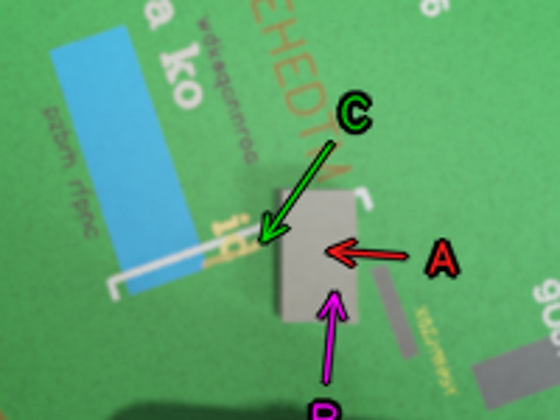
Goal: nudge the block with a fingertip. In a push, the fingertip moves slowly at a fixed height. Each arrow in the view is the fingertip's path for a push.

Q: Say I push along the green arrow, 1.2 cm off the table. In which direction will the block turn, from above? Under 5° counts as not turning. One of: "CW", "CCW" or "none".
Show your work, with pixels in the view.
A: The push goes from (330, 144) to (263, 239).
In the view, it goes mostly down.
The center of mass is at (315, 252).
The push's line passes left of the center of mass.
Pushing down, left of the center of mass, turns it counterclockwise.
Answer: CCW
